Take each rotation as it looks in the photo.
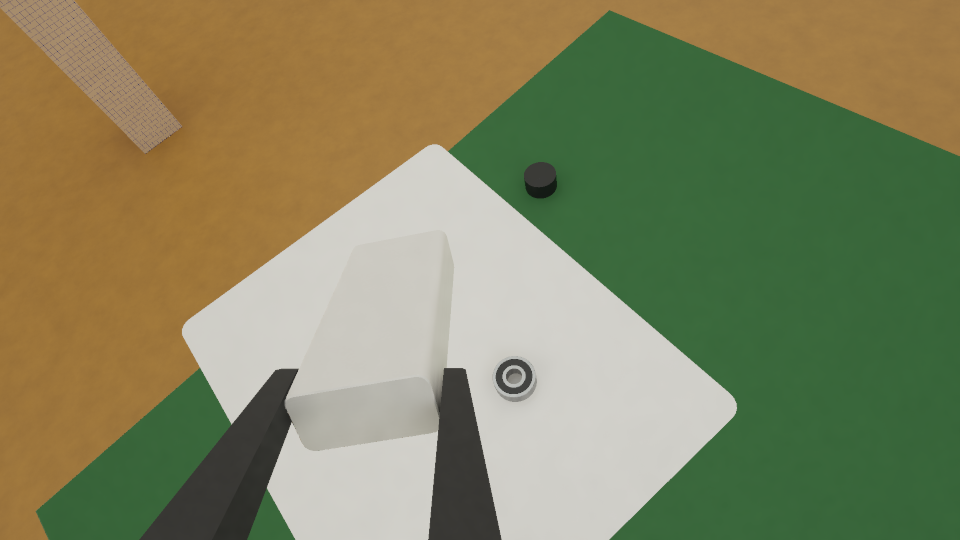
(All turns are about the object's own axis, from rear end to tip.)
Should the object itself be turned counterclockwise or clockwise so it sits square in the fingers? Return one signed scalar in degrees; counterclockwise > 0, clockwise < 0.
-11

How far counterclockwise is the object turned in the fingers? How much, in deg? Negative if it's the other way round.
+11
